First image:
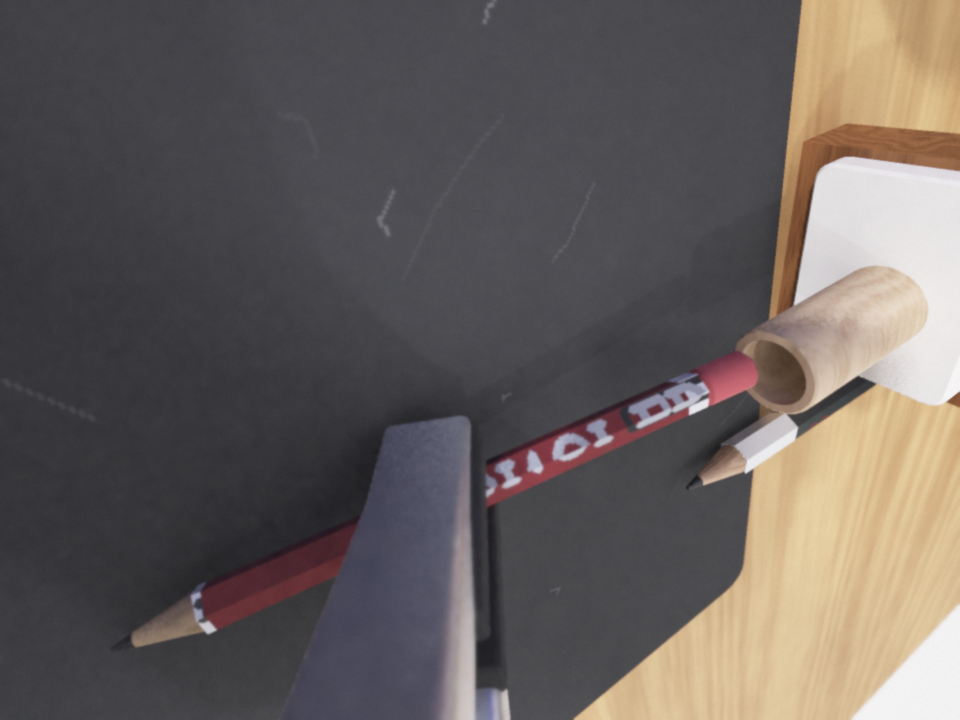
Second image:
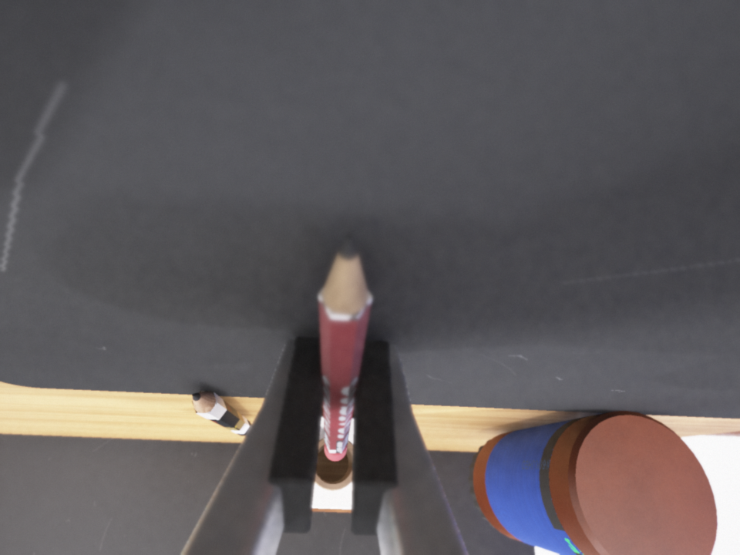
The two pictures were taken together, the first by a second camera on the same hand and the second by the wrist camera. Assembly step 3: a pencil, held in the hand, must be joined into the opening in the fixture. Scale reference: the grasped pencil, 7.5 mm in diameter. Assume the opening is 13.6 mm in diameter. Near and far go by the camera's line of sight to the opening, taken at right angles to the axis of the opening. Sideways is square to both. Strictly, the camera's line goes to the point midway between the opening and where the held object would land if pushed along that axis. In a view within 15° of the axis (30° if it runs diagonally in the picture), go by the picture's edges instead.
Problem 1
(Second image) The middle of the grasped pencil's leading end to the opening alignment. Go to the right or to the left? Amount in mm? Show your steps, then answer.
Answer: Leading end at (335, 450), opening at (333, 462)
Gap along the axis ≈ 2.1 mm
Pushed straight in, it lands at (335, 450)
Its miss has a component of 1.3 px to the right
Scale that way ≈ 2.88 px/mm
Offset = 1.3 / 2.88 = 0.5 mm
So: 0.5 mm left

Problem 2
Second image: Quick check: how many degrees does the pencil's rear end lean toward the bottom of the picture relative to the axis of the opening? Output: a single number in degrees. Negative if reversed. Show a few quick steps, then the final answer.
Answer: Leading end at (335, 450)
50 mm back along its center line: (338, 407)
If it were straight, that would be at (341, 440)
The difference has a component of 33.8 px toward the top of the picture
At about 4.32 px/mm, that's 33.8 / 4.32 = 7.8 mm
Its rear end leans asin(7.8 / 50) = 9° that way, so its leading end points toward the bottom of the picture
So: -9

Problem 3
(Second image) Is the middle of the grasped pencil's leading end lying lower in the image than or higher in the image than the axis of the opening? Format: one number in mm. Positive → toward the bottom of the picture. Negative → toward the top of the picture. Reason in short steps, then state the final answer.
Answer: Leading end at (335, 450), opening at (333, 462)
Gap along the axis ≈ 2.1 mm
Pushed straight in, it lands at (335, 450)
Its miss has a component of 12.1 px toward the top of the picture
Scale that way ≈ 3.12 px/mm
Offset = 12.1 / 3.12 = 3.9 mm
So: -3.9

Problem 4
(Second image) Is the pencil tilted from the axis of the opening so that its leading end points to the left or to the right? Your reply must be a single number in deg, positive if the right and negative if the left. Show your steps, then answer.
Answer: Leading end at (335, 450)
50 mm back along its center line: (338, 407)
If it were straight, that would be at (341, 440)
The difference has a component of 4.2 px to the left
At about 4.11 px/mm, that's 4.2 / 4.11 = 1.0 mm
Its rear end leans asin(1.0 / 50) = 1° that way, so its leading end points to the right
So: 1
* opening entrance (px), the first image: (771, 372)
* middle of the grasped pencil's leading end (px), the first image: (746, 367)
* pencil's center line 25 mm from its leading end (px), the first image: (636, 416)
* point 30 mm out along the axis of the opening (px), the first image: (655, 445)
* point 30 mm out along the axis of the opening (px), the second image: (336, 460)
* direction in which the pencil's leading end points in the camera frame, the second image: [-0.08, 0.55, 0.83]
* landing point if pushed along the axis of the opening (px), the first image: (753, 363)

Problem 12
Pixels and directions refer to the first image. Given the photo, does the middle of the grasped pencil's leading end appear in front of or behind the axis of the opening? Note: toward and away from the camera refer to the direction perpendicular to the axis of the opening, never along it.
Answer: behind
